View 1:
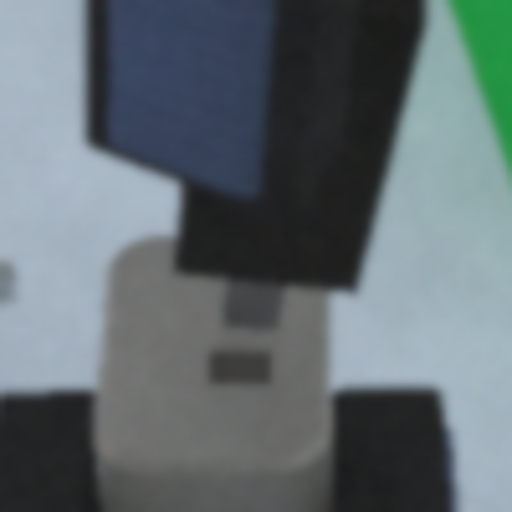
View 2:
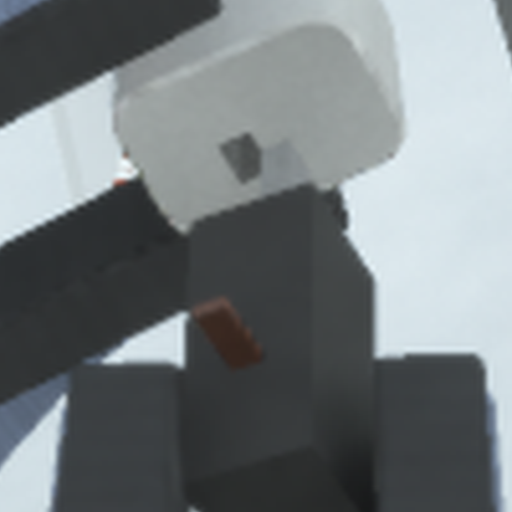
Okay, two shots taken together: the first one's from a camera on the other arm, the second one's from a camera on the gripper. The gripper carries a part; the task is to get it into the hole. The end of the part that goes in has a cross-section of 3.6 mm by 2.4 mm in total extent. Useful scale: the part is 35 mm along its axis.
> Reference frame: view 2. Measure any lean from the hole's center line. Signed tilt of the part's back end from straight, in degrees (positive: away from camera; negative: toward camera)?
+10.5°
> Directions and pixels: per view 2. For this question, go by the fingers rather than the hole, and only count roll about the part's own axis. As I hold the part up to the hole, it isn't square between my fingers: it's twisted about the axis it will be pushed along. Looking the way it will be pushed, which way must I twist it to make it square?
Clockwise
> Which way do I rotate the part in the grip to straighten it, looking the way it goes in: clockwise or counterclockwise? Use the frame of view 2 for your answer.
clockwise
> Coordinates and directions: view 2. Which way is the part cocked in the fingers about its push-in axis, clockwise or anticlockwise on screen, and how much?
anticlockwise, 22.6°
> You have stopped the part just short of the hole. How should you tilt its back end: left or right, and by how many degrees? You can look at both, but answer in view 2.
Right, 2.3°
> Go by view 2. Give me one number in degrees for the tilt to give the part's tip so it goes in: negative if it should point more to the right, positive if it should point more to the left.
+2.3°
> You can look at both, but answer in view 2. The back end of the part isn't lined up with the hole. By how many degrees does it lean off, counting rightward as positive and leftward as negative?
-2.3°
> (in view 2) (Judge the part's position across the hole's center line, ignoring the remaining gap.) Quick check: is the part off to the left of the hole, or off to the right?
It's off to the right.
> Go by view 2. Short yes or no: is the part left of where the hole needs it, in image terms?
No
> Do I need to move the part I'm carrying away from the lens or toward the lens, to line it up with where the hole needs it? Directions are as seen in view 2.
I need to move it away from the lens.
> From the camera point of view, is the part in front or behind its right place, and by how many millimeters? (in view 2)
In front, 0.8 mm
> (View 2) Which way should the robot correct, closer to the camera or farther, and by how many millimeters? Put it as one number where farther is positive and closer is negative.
+0.8 mm
